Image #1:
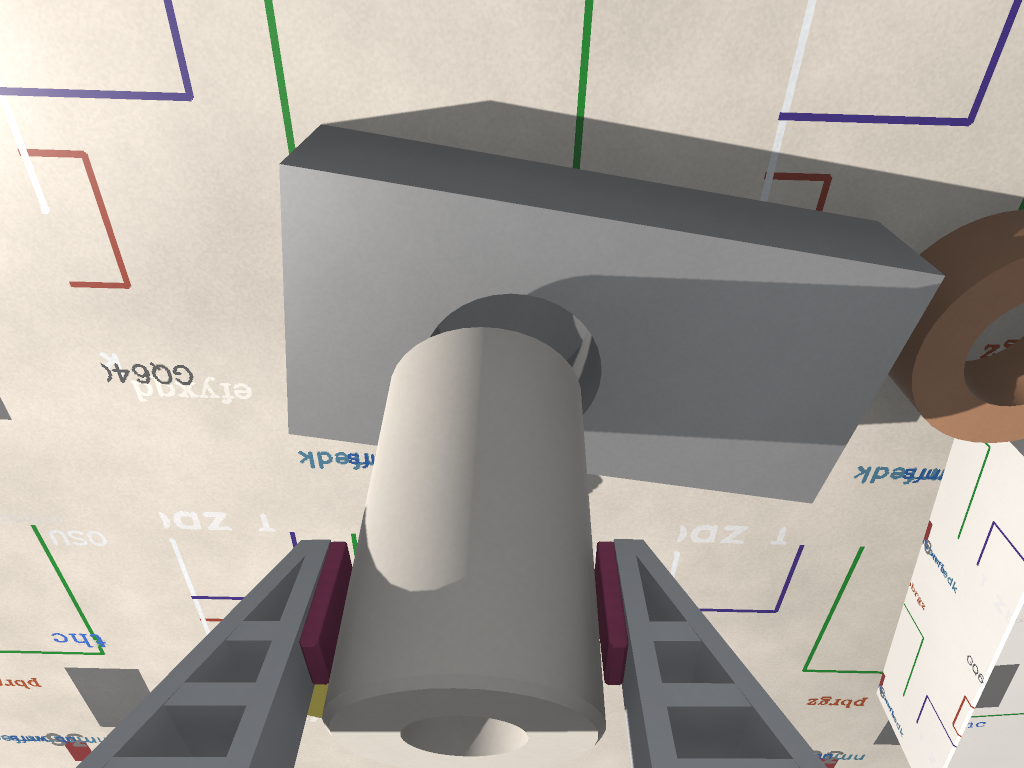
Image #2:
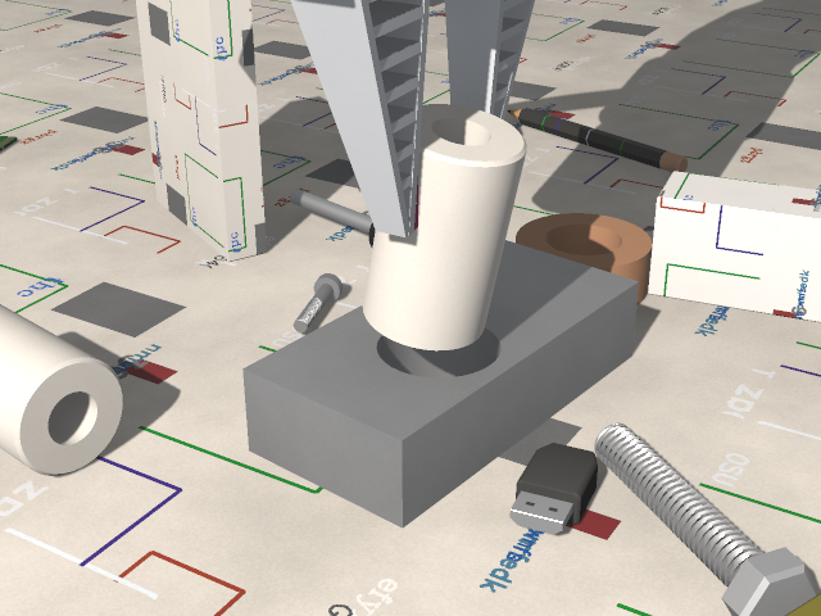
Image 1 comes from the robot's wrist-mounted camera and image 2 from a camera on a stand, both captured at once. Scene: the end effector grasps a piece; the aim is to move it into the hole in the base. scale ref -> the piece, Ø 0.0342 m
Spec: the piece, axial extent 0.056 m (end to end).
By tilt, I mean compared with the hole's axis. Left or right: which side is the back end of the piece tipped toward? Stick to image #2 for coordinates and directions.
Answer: Right
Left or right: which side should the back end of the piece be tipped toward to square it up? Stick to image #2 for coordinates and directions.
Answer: Left
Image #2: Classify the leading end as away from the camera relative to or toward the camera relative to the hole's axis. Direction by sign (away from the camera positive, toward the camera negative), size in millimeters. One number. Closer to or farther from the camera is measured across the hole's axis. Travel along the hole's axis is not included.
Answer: -2.8
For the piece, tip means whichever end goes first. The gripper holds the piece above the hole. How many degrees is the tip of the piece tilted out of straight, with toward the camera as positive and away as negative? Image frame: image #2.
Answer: -5.8°
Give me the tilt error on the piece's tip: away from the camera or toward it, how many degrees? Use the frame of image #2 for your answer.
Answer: Away from the camera, 5.8°
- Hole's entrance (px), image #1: (511, 374)
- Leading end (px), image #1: (485, 399)
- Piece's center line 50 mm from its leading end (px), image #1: (467, 687)
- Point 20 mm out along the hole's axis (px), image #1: (510, 439)
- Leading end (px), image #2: (423, 314)
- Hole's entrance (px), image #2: (438, 346)
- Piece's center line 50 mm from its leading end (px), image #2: (457, 152)
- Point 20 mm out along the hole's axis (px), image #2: (439, 282)
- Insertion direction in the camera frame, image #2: [0.00, 0.89, 0.46]
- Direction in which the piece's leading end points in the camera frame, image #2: [-0.17, 0.83, 0.54]
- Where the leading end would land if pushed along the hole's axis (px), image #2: (423, 351)
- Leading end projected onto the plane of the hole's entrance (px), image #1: (488, 364)
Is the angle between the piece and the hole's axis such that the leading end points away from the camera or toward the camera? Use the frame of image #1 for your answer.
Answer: Toward
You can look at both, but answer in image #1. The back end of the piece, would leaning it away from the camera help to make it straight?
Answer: No
